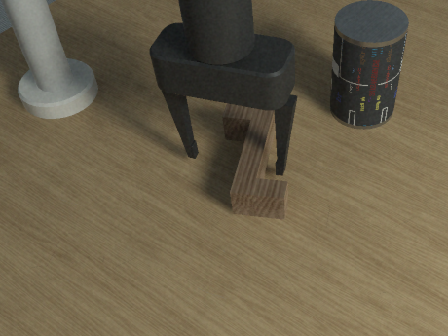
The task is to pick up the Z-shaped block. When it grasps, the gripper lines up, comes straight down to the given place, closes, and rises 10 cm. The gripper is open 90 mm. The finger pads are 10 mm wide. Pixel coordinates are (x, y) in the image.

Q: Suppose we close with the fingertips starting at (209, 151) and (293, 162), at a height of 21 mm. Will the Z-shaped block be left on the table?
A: No.
